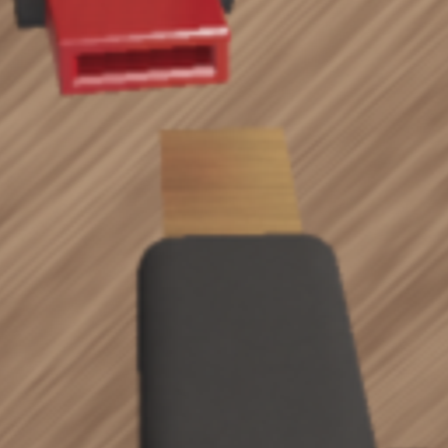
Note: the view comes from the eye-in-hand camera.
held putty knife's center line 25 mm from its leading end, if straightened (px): [256, 242]
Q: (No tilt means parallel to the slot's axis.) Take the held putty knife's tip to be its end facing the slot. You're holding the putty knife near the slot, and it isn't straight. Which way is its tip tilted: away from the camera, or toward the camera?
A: away
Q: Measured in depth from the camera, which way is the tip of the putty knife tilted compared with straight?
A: Away from the camera
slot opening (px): [145, 64]
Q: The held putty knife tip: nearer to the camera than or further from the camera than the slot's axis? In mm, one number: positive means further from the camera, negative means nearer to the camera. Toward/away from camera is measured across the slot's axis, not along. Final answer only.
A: +10.9
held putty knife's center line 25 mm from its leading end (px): [229, 211]
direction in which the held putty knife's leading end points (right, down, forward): [-0.03, -0.54, 0.84]
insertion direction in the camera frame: [-0.16, -0.67, 0.72]
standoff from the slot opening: 3.6 mm
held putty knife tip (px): [221, 131]
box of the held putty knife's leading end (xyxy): [159, 127, 282, 136]
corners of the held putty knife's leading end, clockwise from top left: [159, 129], [282, 127], [282, 133], [159, 136]
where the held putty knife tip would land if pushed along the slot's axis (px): [216, 117]
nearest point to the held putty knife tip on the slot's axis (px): [148, 78]
